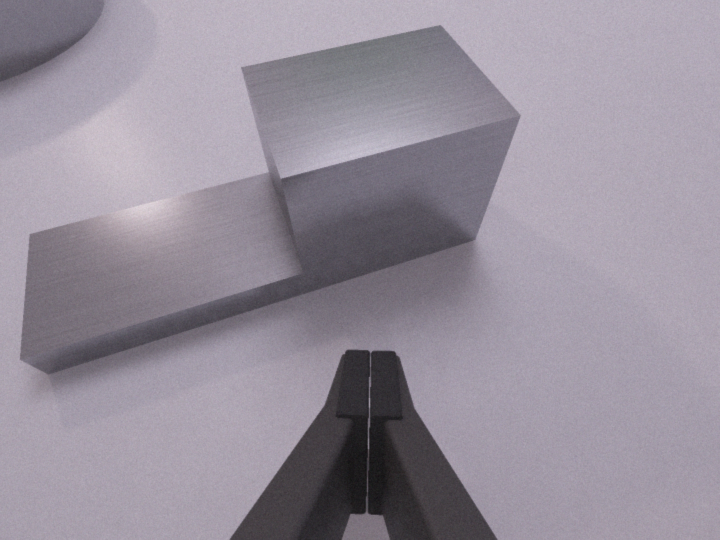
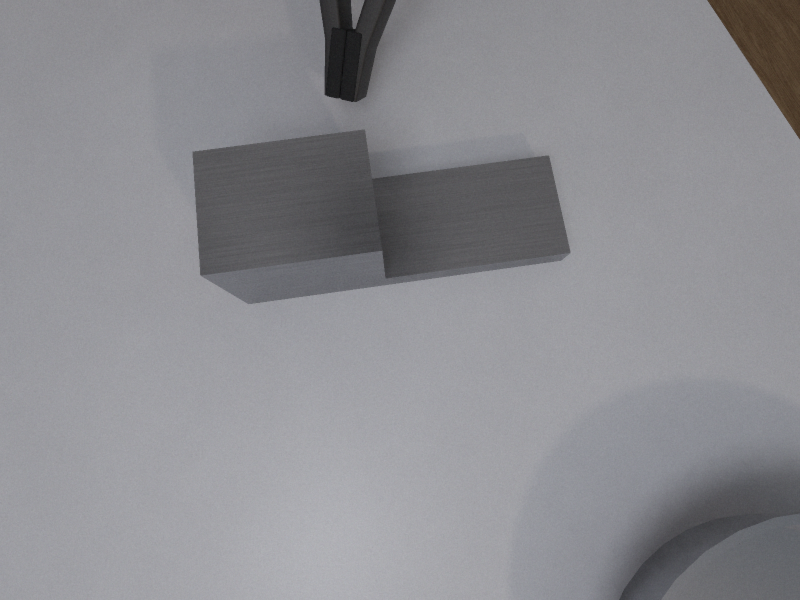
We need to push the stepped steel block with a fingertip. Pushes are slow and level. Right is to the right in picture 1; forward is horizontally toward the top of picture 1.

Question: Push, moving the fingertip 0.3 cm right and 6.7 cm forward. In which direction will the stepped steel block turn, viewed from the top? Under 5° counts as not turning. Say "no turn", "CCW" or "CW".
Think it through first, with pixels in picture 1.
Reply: The push goes from (369, 392) to (376, 204).
In picture 1, it goes mostly up.
The center of mass is at (323, 187). Projected to the push's height, it's at (325, 204).
The push's line passes right of the center of mass.
Pushing up, right of the center of mass, turns it counterclockwise.
Answer: CCW

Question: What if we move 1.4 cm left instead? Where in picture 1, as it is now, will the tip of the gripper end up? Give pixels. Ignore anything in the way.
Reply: (319, 392)

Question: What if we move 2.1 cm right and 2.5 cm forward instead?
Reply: (436, 309)
